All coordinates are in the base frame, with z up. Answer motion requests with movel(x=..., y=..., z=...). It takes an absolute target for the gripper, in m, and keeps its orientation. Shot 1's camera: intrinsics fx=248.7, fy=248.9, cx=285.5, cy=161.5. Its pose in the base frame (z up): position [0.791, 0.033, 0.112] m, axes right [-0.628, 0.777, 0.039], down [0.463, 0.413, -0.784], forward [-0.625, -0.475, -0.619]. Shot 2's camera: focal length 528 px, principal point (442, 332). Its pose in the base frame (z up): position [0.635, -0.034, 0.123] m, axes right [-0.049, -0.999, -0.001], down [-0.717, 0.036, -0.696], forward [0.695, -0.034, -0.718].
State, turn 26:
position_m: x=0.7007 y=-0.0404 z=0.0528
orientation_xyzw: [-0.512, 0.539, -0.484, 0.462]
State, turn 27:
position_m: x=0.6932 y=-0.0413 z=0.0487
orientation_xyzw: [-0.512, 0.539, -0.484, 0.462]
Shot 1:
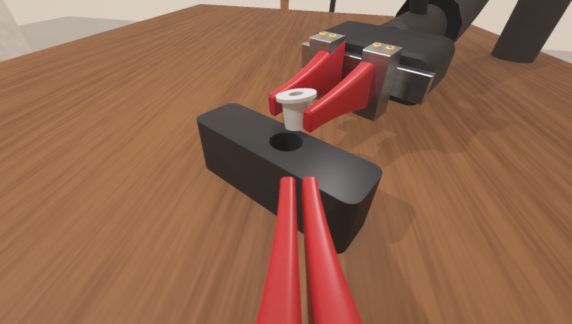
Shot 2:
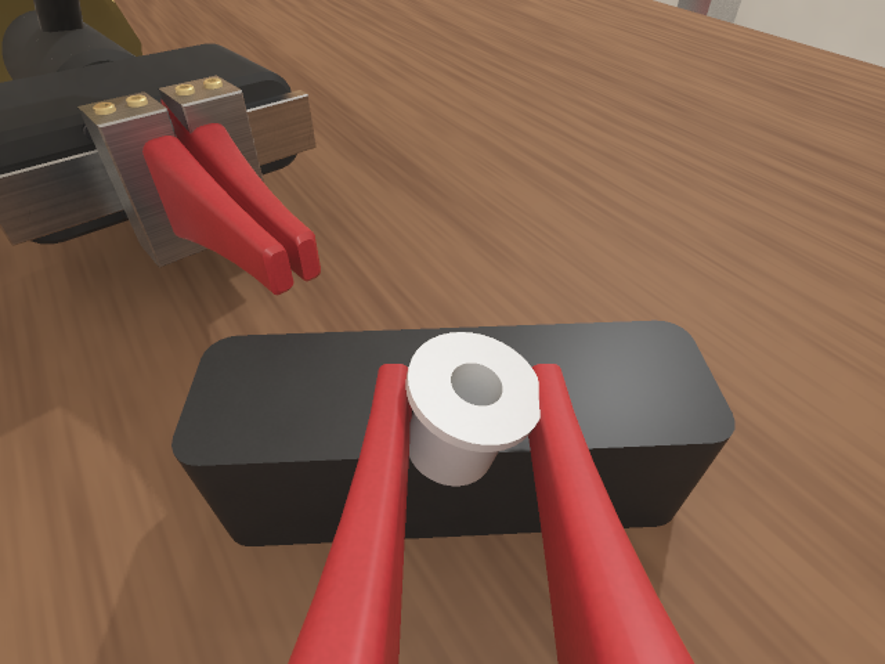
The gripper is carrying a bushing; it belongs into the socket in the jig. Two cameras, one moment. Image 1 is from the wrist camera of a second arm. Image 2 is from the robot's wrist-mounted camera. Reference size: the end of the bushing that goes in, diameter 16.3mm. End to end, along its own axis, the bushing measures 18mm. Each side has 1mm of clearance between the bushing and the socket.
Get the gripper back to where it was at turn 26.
movel(x=0.7007, y=-0.0404, z=0.0528)

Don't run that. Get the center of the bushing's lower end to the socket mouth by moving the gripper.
movel(x=0.7073, y=-0.0396, z=0.0453)
